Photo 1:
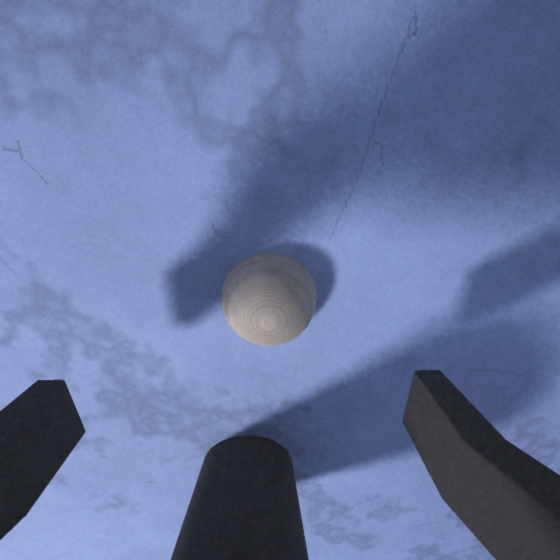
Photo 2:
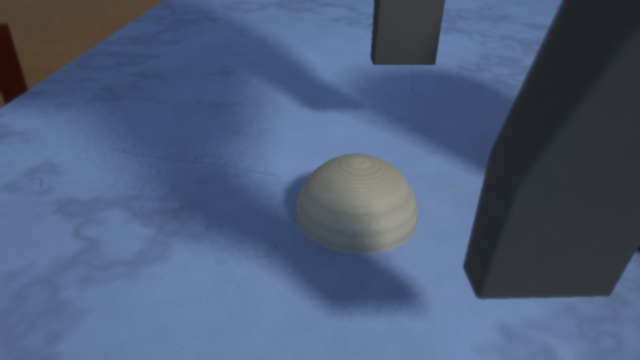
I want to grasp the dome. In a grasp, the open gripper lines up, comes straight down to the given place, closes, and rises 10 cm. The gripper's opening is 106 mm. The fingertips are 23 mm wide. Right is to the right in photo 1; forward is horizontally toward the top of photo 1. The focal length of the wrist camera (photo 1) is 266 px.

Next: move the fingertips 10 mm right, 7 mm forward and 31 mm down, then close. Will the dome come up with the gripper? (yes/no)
yes
